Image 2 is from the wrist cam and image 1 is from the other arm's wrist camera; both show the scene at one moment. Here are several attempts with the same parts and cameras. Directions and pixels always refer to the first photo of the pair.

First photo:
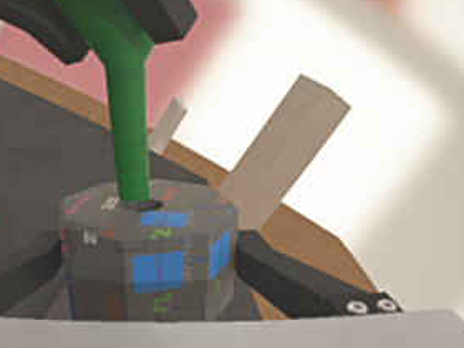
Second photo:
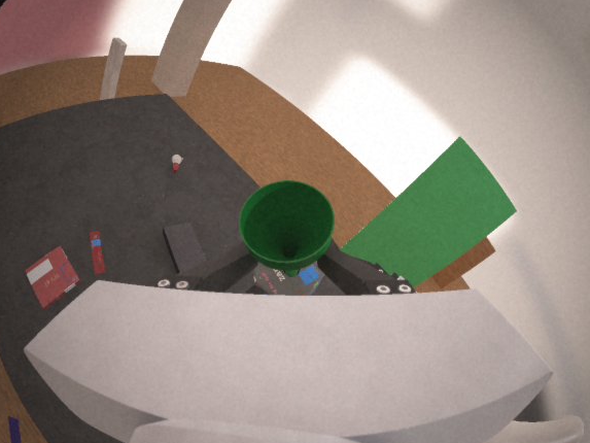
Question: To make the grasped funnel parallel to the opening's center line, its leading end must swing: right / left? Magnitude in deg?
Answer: Left, 3 degrees
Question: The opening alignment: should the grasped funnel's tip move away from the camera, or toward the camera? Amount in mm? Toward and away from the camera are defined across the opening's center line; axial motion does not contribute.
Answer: Away, 2.1 mm
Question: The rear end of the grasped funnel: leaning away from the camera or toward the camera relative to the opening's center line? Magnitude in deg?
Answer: Away, 3 degrees

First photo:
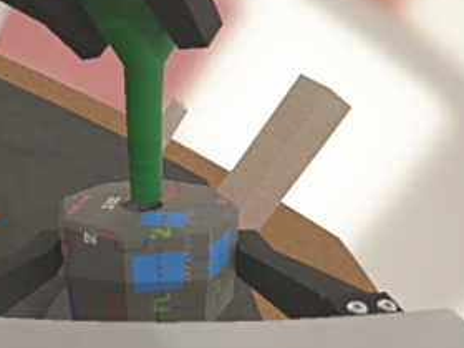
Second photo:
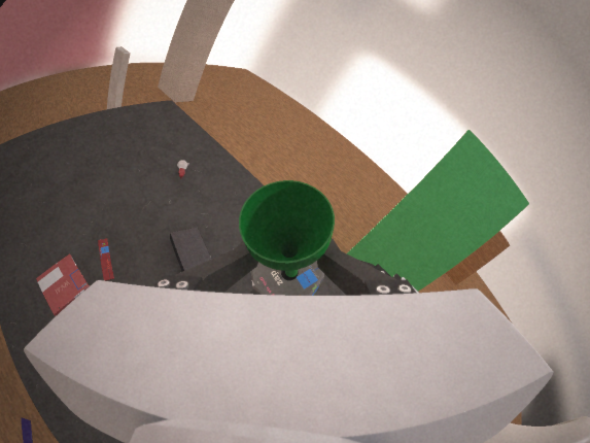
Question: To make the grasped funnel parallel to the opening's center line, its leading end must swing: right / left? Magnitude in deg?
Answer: 0 degrees
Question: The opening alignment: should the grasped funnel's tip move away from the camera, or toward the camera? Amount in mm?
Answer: Away, 1.1 mm
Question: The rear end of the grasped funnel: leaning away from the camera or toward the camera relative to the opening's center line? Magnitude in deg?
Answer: 0 degrees

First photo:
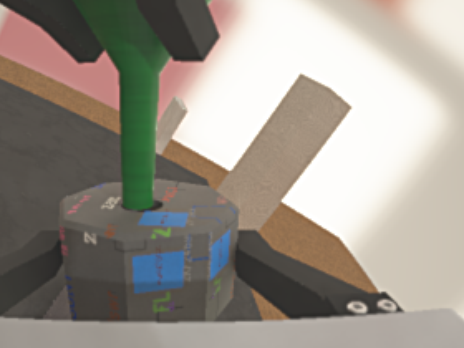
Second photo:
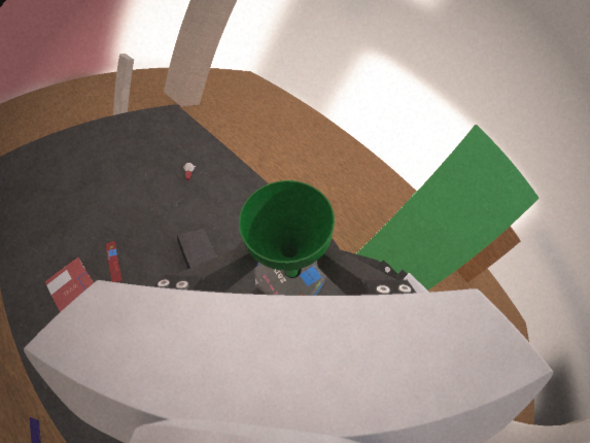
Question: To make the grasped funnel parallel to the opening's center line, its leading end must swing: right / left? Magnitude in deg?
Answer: Right, 2 degrees
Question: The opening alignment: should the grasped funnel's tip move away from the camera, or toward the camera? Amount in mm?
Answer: Away, 0.2 mm
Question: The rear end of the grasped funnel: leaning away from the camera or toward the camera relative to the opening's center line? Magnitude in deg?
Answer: Toward, 2 degrees
